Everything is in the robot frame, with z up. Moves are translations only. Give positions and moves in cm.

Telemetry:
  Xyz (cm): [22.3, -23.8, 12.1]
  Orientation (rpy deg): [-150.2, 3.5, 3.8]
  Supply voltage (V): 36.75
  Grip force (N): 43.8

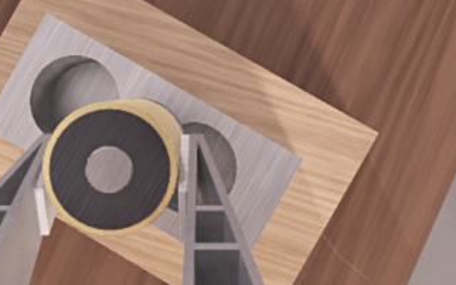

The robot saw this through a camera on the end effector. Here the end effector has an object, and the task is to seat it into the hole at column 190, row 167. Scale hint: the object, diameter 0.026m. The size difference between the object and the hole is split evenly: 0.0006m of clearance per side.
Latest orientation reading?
[-150.2, 3.5, 3.8]
